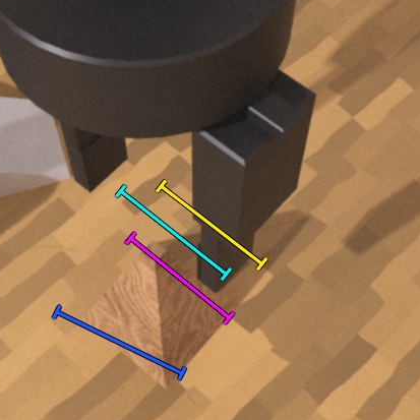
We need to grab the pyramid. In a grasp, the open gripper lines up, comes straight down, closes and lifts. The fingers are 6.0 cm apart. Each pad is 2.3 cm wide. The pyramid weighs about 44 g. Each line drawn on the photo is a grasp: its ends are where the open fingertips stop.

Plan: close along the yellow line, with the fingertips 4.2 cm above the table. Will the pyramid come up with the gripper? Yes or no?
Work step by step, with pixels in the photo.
Open fingertips: (161, 186) and (261, 263)
Way in: clear.
Between the pads: nothing. They close 1.1 cm to the side of it.
Answer: No
